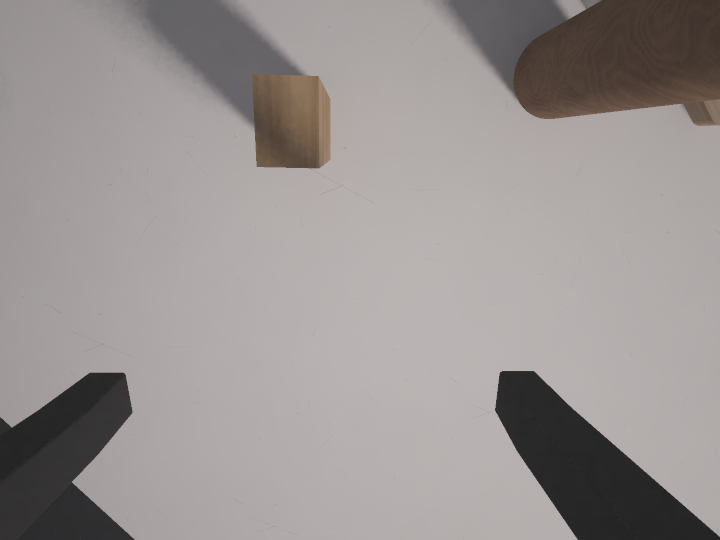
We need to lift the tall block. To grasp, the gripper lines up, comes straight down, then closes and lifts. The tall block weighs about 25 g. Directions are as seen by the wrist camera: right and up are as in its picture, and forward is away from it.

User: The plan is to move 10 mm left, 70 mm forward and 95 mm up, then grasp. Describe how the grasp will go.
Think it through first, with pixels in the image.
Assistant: Open fingertips: [196, 127] and [420, 128]
Their height above the table: 22 mm
Way in: clear.
The fingers overlap it by 48 mm from their tips.
Width at the pads: 20 mm
Once gripped, the pads press on it head-on.
Weight: about 25 g
Center of mass: [300, 126], 1 mm horizontally from the middle of where it's gripped
The pads can hold that.
Answer: It's held firmly, and lifts cleanly.

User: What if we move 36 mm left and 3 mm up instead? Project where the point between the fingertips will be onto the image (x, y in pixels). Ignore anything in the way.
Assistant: [179, 382]

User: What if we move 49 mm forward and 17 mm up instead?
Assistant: [328, 311]
